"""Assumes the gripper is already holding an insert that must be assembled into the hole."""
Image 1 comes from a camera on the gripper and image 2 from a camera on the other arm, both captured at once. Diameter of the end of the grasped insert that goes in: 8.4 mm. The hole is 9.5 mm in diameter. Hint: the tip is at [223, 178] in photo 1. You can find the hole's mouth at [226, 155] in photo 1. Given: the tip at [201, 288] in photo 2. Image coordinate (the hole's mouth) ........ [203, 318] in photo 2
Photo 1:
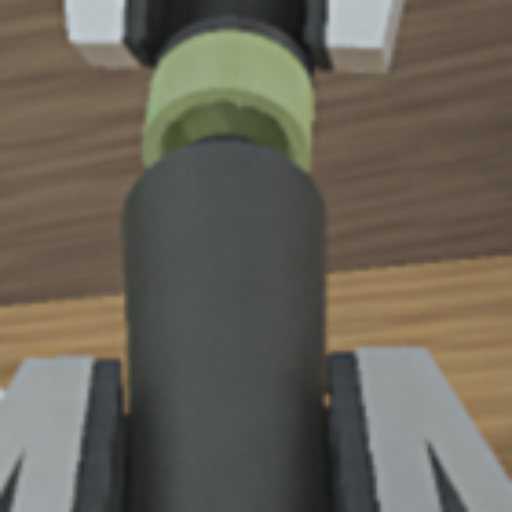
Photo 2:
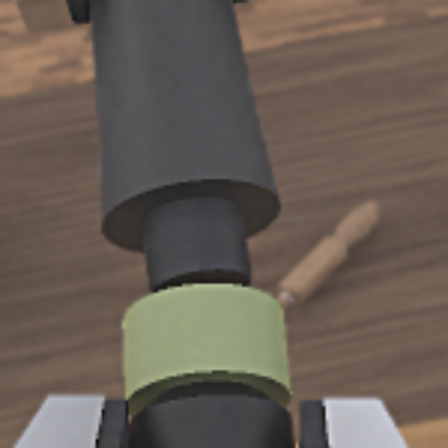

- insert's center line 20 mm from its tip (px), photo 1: [226, 353]
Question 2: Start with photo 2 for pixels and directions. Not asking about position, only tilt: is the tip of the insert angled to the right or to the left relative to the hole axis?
right
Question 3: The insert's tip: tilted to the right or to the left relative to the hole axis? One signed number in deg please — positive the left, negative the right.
-4
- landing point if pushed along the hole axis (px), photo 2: [203, 319]
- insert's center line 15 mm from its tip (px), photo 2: [177, 122]
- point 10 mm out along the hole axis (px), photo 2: [196, 208]
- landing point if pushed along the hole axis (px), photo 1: [226, 155]
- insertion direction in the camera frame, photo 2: [0.07, 0.88, -0.47]
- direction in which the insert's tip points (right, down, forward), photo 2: [0.14, 0.91, -0.39]
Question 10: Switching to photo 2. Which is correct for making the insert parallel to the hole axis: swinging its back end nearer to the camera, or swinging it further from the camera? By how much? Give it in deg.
5° further
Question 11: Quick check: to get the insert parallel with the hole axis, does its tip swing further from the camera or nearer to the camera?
nearer
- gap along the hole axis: 2.7 mm
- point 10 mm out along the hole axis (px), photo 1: [217, 244]
